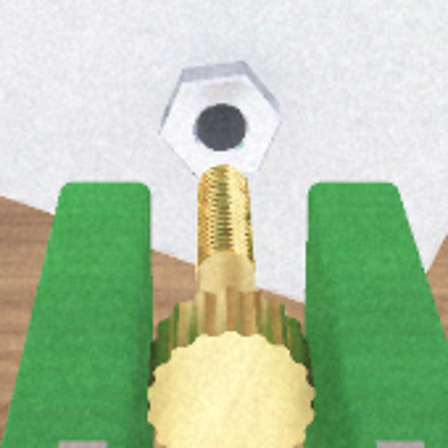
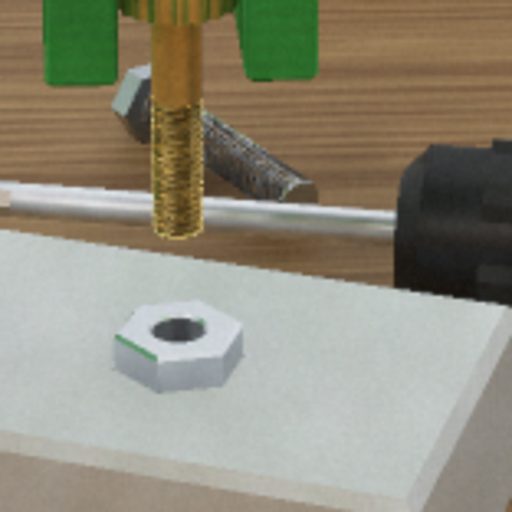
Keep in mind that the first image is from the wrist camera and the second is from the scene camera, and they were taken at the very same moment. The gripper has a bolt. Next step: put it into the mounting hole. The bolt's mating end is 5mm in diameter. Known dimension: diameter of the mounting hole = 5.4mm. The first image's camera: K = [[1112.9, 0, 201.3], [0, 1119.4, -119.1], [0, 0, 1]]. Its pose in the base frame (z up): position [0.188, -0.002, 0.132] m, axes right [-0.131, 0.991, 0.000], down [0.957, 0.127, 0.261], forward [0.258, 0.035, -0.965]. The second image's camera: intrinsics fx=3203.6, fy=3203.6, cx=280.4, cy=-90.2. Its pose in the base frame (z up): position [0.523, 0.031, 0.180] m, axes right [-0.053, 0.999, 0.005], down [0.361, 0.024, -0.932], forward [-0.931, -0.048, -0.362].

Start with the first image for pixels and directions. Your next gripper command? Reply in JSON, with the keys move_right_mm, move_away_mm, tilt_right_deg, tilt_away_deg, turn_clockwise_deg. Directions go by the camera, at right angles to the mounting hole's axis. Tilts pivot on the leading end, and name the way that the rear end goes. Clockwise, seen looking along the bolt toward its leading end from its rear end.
{"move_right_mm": 0.0, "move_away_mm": -0.1, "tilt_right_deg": 0, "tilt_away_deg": 0, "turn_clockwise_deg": 0}
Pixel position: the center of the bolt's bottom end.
(223, 186)
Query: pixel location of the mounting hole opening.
(221, 129)
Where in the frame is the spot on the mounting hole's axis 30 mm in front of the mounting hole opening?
(227, 311)
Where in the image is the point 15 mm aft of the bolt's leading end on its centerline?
(226, 282)
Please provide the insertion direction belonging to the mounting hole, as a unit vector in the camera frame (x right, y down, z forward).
[0.00, -0.26, 0.97]
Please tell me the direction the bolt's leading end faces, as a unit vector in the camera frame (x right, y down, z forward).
[0.00, -0.26, 0.97]
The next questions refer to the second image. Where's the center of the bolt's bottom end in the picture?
(177, 229)
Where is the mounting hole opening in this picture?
(178, 328)
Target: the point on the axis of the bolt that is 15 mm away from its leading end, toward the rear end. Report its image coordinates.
(176, 89)
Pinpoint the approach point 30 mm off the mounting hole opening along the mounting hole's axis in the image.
(176, 50)
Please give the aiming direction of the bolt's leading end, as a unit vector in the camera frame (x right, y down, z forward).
[0.00, 0.93, 0.36]
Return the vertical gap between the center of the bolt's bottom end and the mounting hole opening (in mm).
11.0
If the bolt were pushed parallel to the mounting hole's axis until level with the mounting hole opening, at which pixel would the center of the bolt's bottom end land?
(178, 328)
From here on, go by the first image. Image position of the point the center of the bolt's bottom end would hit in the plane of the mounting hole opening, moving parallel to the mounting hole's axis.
(221, 131)
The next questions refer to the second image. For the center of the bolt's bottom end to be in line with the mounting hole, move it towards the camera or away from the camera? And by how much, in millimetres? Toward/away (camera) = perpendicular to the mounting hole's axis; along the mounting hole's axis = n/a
0.1 mm away
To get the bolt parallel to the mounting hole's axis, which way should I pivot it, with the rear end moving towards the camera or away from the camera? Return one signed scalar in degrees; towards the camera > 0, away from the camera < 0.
0
